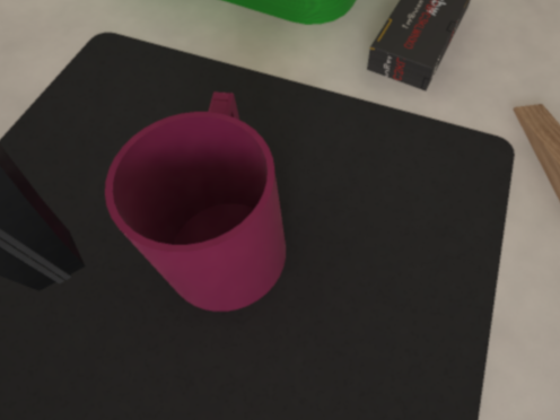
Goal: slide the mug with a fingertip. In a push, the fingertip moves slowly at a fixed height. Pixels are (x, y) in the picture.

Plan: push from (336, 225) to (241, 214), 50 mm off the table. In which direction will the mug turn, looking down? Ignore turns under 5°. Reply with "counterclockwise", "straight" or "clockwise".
straight
